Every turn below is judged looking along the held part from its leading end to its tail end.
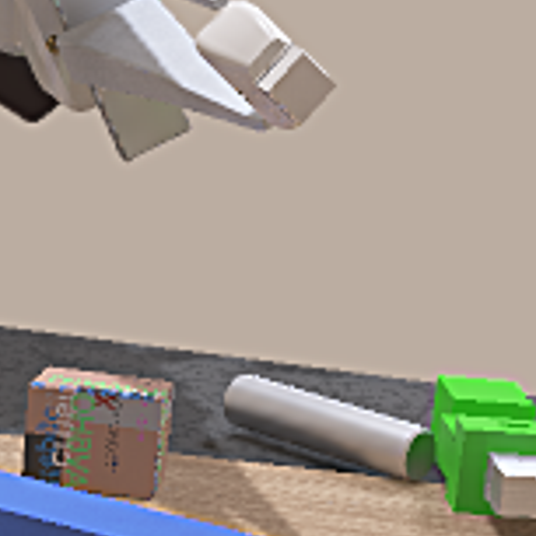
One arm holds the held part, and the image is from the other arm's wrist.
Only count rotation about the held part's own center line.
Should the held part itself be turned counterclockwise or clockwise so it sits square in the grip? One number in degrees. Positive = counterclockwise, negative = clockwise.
-22
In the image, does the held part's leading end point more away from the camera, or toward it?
toward
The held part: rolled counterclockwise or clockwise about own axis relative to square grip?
counterclockwise
